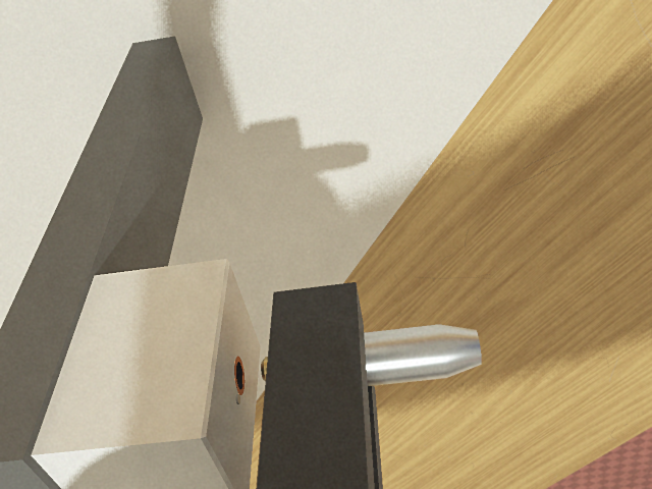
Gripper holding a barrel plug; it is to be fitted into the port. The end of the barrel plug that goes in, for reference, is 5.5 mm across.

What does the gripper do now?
It's lined up and straight, so push it straight in.

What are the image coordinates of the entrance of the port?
(239, 375)

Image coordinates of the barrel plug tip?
(263, 370)

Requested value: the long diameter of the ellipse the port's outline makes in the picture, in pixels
28

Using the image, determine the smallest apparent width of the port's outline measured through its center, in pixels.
7

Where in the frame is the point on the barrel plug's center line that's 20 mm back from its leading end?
(360, 360)

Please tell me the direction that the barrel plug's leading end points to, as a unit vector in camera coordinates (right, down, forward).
[-0.99, 0.13, 0.10]

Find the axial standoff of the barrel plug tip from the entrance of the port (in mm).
4.9

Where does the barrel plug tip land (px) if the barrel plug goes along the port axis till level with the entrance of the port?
(239, 373)
